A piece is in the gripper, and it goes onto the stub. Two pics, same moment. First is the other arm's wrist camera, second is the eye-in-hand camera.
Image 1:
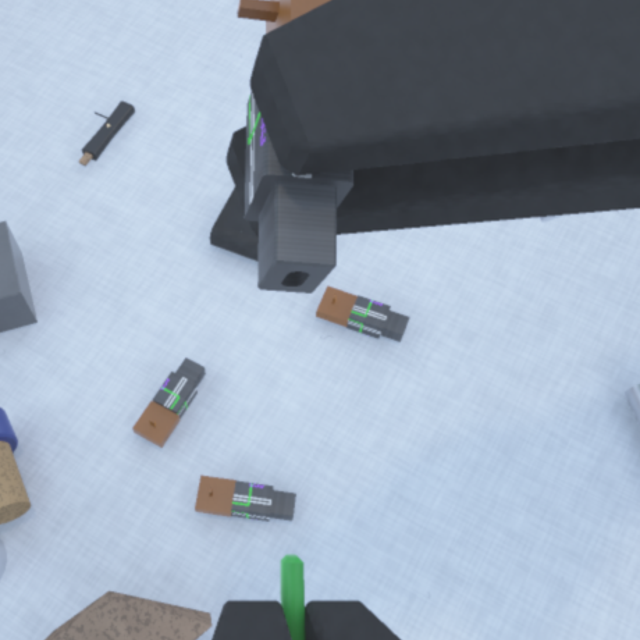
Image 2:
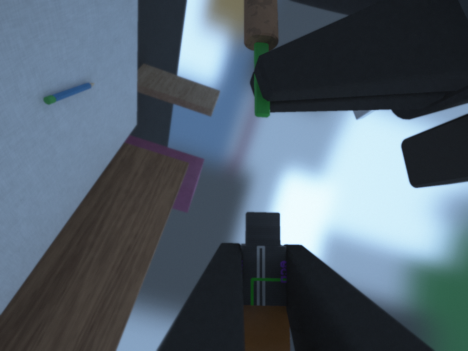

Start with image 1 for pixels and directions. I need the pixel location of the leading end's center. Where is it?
[295, 279]
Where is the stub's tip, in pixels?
[291, 555]
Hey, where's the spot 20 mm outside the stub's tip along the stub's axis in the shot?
[289, 389]
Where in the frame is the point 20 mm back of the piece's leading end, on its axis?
[296, 130]
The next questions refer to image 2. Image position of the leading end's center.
[262, 212]
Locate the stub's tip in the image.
[262, 116]
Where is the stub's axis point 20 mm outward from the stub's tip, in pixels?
[263, 171]
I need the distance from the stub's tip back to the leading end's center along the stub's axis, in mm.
34.1
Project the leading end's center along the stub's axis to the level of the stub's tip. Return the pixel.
[260, 115]
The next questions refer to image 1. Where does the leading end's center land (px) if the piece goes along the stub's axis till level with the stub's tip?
[298, 555]
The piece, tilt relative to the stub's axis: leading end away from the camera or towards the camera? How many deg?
1° towards
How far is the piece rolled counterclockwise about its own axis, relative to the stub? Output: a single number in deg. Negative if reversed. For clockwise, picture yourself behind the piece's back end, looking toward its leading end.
8
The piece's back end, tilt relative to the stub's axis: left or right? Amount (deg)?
1° right
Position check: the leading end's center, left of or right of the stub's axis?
right
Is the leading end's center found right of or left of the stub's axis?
right
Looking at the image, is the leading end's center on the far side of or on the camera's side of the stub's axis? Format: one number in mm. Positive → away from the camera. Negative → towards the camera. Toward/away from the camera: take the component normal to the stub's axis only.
0.9
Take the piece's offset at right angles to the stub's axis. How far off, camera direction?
0.9 mm too far from the camera.
